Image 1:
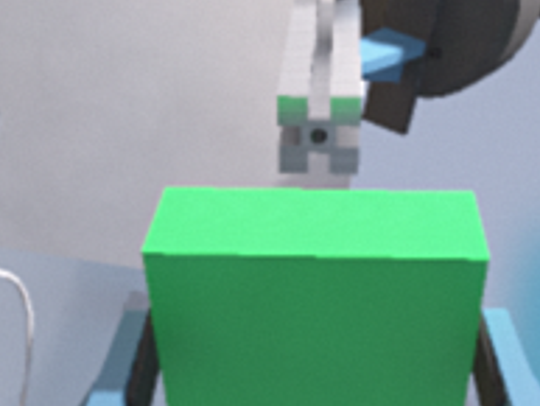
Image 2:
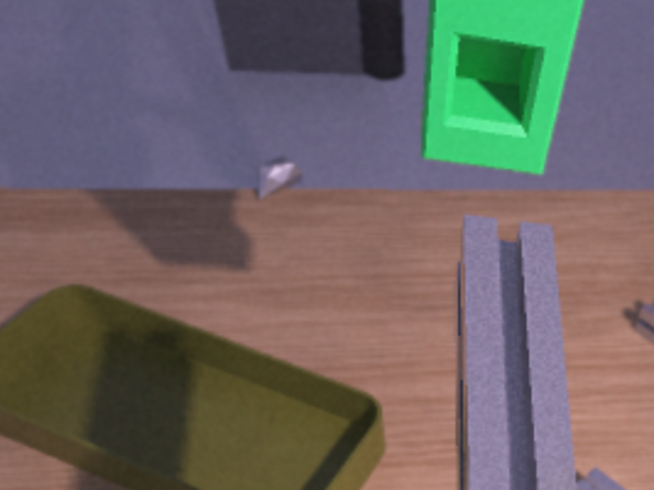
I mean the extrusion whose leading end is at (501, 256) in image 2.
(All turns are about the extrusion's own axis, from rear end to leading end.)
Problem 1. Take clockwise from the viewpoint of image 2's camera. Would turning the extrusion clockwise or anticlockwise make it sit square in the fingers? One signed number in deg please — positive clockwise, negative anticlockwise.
-11
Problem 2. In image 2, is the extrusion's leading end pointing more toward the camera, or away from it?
Away
